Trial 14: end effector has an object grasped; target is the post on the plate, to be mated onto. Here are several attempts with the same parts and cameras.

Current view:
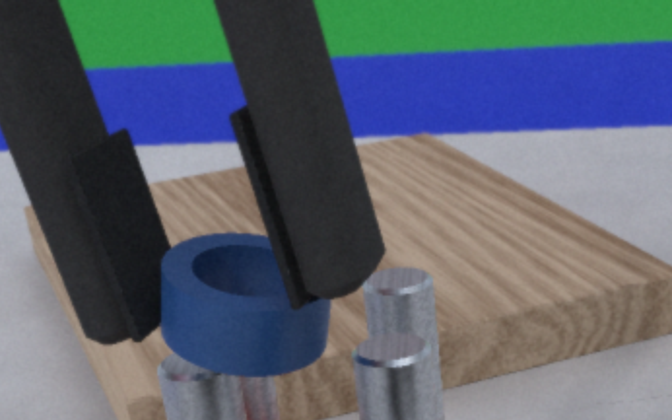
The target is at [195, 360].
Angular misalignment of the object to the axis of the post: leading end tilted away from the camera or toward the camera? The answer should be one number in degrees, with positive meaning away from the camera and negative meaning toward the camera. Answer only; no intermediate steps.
9
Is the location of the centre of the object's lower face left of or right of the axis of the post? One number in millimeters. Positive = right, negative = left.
6.8
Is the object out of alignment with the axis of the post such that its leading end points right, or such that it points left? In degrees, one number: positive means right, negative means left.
-11
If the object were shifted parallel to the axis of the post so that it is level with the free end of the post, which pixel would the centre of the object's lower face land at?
[248, 356]

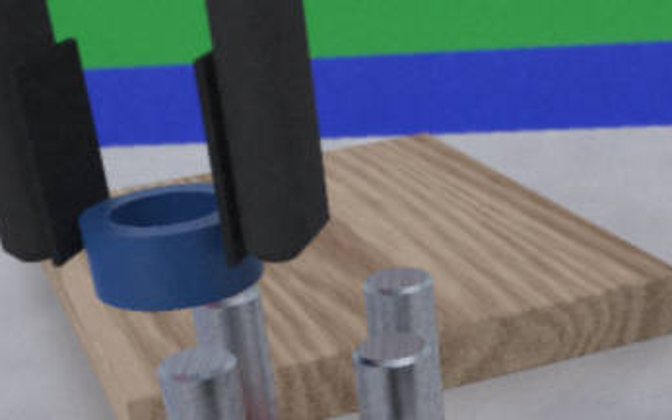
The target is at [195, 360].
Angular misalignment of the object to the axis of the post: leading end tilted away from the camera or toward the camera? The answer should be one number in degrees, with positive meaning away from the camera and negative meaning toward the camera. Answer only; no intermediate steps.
0
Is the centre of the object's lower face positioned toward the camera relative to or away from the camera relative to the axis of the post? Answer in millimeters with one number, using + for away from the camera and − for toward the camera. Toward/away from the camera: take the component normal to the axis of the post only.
0.0
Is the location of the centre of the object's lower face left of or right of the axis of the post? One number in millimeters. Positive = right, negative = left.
0.0
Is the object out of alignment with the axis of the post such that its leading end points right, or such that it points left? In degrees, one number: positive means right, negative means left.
0
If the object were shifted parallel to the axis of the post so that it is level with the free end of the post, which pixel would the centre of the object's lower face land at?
[195, 360]

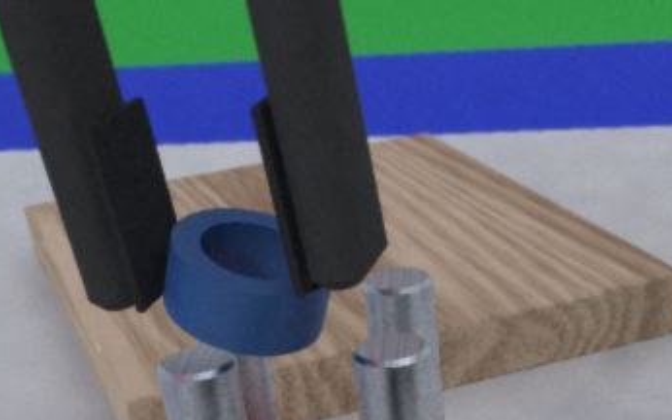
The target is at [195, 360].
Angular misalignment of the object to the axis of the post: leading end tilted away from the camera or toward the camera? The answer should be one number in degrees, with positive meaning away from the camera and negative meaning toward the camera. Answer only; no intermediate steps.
13
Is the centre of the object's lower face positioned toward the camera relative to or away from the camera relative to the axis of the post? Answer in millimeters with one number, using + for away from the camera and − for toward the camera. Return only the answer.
4.8
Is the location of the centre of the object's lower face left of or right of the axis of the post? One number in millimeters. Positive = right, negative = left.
7.4
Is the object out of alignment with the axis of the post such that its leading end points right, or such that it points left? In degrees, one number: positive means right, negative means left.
-17
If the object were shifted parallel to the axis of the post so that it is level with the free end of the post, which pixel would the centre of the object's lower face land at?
[248, 338]

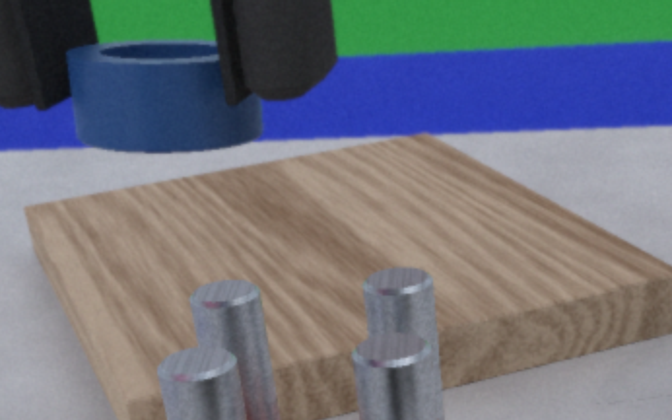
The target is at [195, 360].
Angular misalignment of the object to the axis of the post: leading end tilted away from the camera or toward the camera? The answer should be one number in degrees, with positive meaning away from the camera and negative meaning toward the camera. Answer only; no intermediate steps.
-3
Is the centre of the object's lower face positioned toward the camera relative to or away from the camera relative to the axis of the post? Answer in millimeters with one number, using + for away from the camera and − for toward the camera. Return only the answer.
-4.0
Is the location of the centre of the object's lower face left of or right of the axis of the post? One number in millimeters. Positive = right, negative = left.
2.1
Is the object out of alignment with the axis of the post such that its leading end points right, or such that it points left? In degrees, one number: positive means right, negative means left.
-5
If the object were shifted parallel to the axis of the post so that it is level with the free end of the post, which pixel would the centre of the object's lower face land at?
[214, 369]

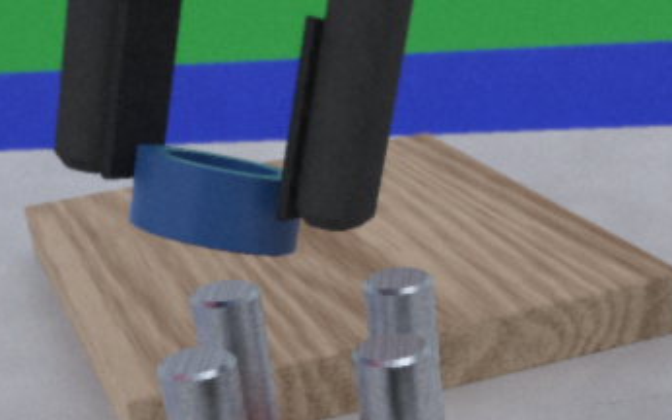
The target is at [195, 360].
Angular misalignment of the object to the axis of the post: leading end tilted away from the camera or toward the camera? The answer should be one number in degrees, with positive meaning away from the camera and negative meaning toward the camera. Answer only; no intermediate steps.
-8
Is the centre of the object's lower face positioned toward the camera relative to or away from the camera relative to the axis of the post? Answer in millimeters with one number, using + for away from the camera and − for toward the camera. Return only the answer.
4.9
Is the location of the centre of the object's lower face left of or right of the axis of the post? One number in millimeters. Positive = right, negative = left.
5.1
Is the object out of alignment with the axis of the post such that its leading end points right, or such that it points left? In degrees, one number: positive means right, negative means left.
-18
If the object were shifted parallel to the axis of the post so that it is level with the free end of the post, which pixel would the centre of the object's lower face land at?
[231, 341]

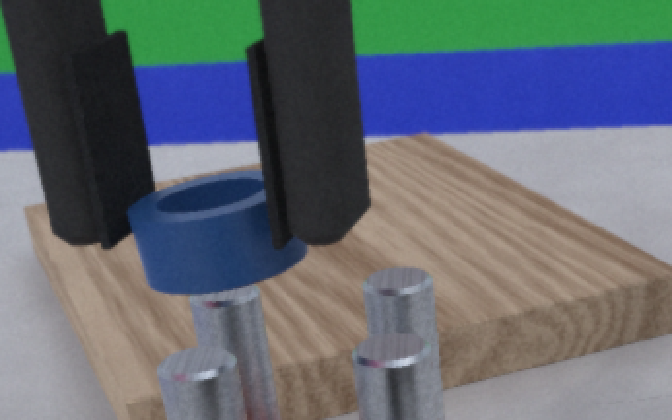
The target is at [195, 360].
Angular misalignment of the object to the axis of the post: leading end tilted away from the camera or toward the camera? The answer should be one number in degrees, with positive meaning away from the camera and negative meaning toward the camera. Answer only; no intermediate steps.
-2
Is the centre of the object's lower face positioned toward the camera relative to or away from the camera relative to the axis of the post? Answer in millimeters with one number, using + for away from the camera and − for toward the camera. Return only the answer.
4.4
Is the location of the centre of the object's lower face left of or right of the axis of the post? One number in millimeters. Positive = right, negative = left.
6.3
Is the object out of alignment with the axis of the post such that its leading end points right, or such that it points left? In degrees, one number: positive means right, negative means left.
4
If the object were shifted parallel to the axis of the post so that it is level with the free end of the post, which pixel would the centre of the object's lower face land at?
[240, 340]

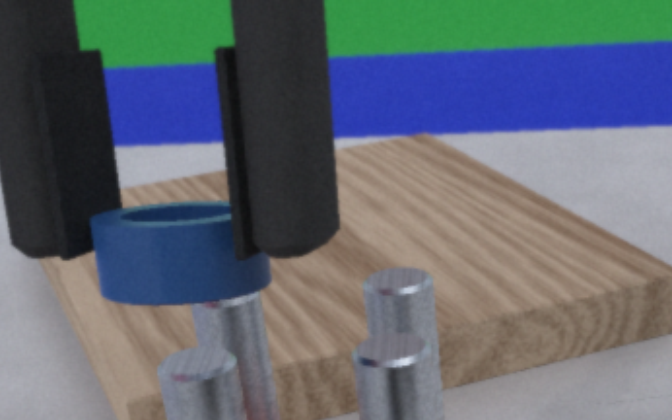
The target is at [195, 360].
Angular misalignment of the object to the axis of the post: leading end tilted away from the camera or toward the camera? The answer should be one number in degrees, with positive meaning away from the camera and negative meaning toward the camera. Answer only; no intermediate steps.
-8
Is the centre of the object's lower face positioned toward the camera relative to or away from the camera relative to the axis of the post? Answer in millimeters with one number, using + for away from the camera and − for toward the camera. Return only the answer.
-1.1
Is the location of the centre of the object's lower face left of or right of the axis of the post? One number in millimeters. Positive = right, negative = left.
0.6
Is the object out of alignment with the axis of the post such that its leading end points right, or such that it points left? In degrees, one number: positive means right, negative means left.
-4
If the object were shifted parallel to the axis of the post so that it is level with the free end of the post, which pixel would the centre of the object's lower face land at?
[201, 362]

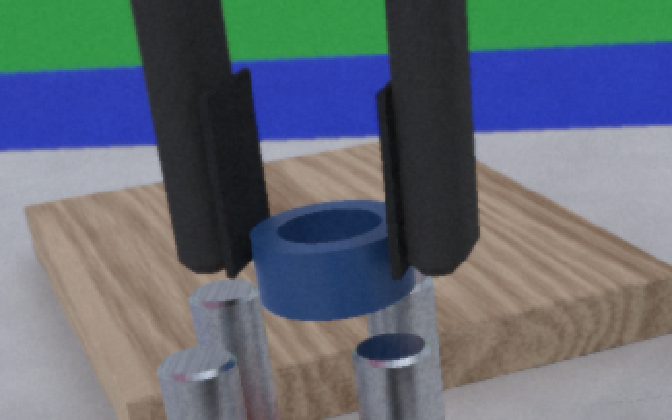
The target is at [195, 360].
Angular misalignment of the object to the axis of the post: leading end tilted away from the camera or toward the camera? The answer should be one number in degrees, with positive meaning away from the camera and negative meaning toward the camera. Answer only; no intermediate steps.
0
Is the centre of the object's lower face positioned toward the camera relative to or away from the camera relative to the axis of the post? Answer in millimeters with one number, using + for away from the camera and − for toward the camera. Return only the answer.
9.3
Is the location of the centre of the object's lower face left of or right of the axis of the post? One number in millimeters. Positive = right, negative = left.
20.4
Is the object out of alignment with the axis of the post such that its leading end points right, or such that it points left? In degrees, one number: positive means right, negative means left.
1
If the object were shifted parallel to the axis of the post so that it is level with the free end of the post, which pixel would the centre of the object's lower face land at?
[341, 314]
